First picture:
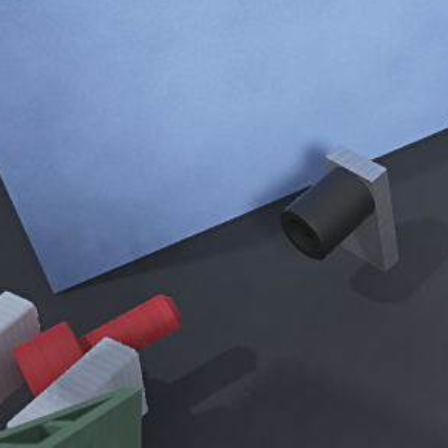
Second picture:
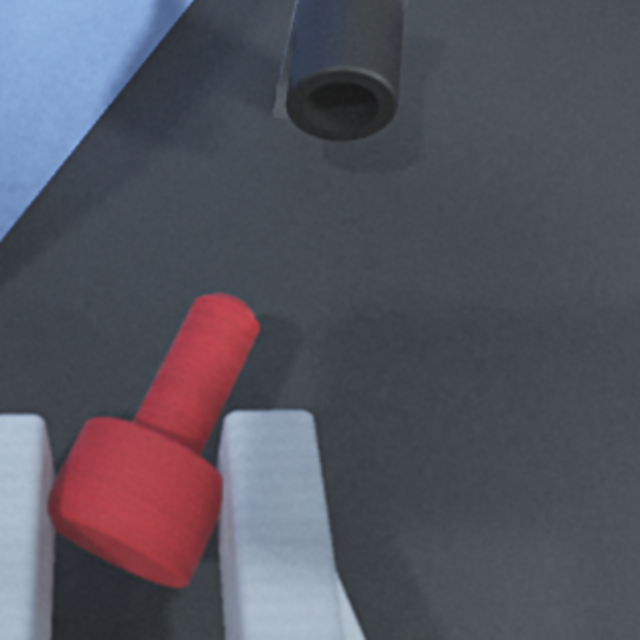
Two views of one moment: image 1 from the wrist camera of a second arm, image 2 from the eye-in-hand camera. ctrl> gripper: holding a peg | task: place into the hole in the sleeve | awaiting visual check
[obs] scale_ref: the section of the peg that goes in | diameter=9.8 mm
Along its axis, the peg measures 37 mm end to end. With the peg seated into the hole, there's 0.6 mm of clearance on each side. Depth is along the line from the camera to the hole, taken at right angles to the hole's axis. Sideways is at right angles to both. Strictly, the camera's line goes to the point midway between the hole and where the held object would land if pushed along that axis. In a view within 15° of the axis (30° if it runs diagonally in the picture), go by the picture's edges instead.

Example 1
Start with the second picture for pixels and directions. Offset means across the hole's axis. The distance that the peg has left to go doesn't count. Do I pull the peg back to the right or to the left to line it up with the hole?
right
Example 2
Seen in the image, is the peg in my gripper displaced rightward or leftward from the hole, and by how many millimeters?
Leftward, 12.2 mm
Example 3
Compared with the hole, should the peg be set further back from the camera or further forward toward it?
Further forward
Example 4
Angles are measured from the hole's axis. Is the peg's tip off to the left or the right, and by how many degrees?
The right, 16°
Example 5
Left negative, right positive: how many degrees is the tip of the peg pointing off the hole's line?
16°
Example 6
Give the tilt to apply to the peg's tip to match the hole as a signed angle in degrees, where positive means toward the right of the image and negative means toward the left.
-16°
